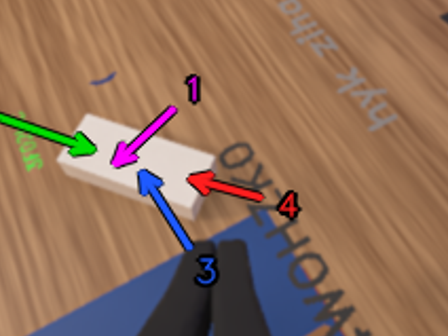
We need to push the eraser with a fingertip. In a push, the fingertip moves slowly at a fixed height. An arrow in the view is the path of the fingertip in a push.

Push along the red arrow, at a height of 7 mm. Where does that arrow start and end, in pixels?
From (260, 197) to (192, 179)

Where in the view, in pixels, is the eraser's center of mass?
(138, 165)

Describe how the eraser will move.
It slides along with almost no turn.
